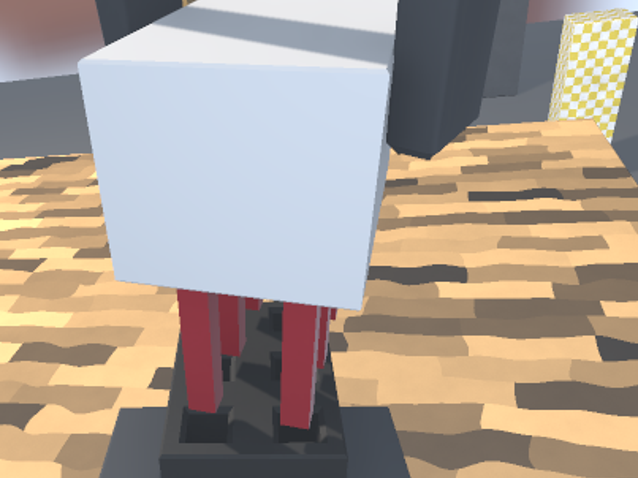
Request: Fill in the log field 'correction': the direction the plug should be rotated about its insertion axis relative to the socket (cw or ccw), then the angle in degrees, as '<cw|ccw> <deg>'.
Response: ccw 14
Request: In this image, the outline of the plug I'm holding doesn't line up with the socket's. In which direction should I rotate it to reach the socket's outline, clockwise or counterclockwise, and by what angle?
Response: Counterclockwise, 14°.
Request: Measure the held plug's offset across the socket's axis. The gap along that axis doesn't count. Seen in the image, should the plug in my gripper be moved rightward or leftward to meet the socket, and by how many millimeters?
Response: Leftward, 3 mm
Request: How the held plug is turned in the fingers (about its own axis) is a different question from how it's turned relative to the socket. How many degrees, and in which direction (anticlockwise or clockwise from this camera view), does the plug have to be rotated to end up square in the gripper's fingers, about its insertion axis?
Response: 24°, clockwise
